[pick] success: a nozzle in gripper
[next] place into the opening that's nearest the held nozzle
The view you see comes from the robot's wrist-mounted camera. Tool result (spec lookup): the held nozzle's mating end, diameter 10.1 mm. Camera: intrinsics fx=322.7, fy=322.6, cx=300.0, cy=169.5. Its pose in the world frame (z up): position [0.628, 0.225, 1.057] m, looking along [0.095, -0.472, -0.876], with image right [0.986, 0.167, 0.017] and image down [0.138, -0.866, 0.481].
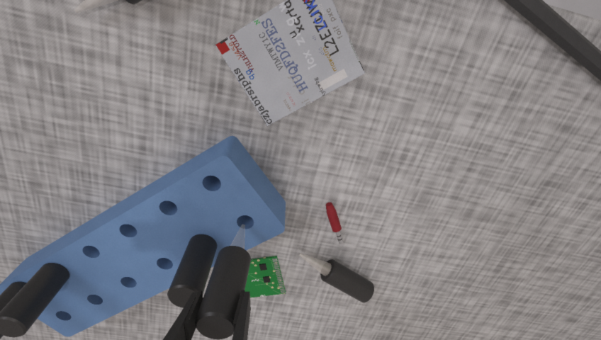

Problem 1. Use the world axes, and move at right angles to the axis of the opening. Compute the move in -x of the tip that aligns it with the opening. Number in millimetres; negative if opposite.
-0.8
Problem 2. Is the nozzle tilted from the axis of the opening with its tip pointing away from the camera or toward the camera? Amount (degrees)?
toward, 0.5°
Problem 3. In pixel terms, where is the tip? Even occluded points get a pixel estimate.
(243, 225)
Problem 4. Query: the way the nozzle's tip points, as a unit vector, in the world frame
[0.03, 0.01, -1.00]
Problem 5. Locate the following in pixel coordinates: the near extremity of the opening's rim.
(246, 215)
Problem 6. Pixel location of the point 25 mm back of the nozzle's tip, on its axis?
(235, 254)
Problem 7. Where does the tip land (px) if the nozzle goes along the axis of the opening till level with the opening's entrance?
(243, 222)
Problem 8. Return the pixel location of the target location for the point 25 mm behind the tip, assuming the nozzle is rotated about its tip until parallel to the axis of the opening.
(237, 254)
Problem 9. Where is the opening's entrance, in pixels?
(245, 222)
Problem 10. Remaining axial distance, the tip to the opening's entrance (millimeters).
2.6 mm
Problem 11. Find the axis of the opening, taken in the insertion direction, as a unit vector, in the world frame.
[0.00, 0.00, -1.00]
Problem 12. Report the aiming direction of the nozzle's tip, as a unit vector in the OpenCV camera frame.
[0.02, -0.48, 0.88]
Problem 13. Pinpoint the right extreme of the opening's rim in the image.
(253, 223)
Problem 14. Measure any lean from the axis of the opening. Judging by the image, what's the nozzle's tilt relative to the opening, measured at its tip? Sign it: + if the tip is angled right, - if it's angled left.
2.0°
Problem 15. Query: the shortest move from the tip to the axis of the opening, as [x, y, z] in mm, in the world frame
[0.8, 0.5, 0.0]
